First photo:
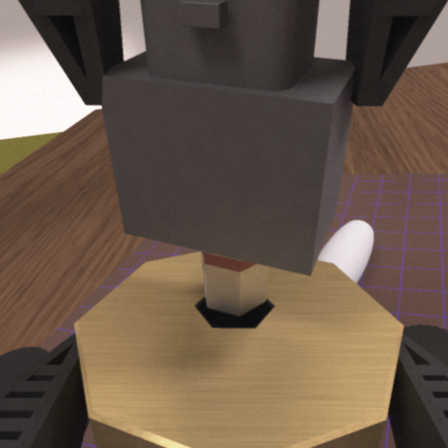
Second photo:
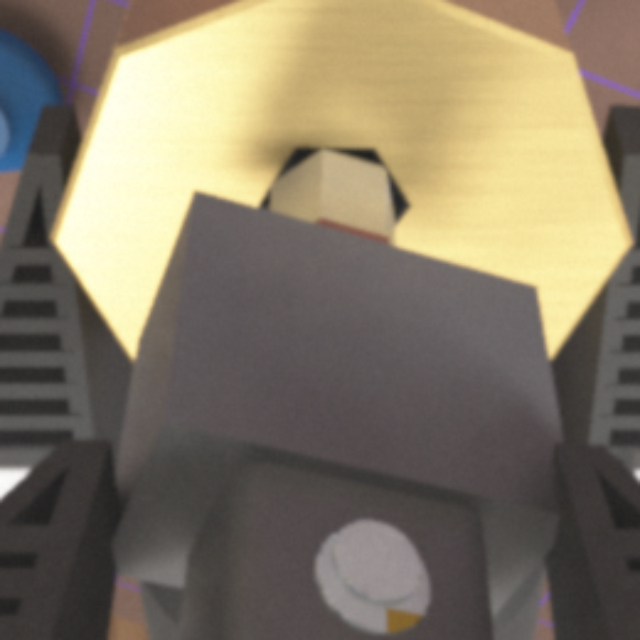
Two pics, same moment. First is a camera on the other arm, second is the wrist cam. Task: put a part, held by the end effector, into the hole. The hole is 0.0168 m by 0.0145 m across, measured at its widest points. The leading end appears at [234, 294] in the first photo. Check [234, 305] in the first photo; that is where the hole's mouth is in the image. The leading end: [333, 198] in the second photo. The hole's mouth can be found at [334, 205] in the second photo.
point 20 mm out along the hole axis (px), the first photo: [234, 224]
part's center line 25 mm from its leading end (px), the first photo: [233, 195]
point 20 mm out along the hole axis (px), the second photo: [333, 309]
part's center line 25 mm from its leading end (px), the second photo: [333, 356]
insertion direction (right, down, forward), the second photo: [0.00, -0.60, 0.80]
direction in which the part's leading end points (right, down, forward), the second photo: [0.00, -0.69, 0.72]
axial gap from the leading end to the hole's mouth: 0.002 m
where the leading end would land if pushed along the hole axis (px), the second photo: [333, 190]
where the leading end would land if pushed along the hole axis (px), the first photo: [234, 300]

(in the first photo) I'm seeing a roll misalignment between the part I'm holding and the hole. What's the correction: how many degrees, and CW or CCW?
20° CCW

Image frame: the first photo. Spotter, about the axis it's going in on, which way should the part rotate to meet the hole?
Counterclockwise

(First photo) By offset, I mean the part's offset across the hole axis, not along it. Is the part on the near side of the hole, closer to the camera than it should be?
No

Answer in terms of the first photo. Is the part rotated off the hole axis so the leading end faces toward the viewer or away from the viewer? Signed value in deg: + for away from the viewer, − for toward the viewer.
7

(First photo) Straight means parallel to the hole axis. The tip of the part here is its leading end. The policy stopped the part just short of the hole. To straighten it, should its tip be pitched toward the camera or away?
Its tip should be pitched toward the camera.
